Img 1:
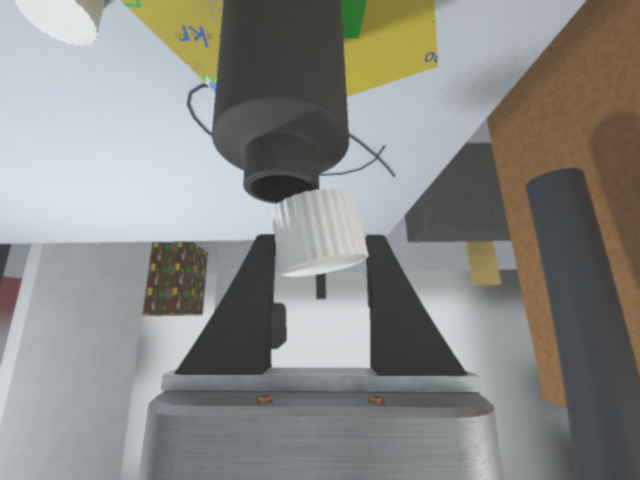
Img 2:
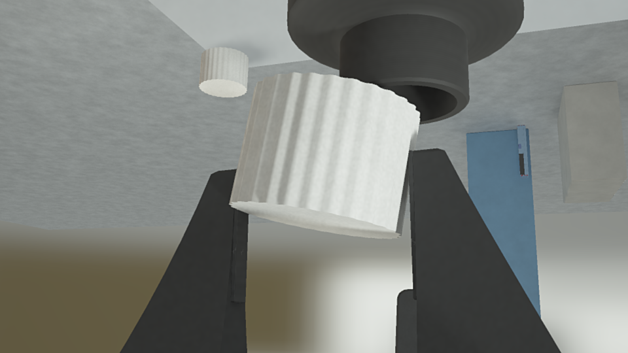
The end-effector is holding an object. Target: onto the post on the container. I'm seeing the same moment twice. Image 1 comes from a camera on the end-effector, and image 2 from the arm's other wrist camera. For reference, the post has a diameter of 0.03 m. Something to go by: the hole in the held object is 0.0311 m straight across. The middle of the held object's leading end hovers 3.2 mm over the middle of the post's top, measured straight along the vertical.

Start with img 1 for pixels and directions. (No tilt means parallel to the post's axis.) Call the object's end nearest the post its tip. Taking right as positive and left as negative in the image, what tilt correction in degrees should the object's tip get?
10°

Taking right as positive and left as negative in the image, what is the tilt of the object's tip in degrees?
-10°

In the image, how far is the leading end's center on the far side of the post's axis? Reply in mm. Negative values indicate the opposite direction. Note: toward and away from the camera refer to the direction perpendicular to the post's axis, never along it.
+11.3

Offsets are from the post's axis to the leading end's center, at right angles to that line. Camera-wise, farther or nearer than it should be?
Farther

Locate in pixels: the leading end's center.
[313, 208]

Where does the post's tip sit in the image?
[281, 190]

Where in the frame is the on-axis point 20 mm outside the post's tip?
[281, 238]

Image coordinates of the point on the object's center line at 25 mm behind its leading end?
[324, 264]

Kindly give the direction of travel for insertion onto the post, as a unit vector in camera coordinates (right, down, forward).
[-0.02, -0.96, 0.27]

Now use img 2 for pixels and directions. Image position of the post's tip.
[403, 105]

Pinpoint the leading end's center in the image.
[336, 106]

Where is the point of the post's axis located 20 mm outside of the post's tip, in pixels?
[404, 189]

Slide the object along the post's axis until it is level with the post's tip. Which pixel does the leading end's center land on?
[336, 92]

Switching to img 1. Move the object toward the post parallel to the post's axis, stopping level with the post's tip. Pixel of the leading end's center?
[313, 201]
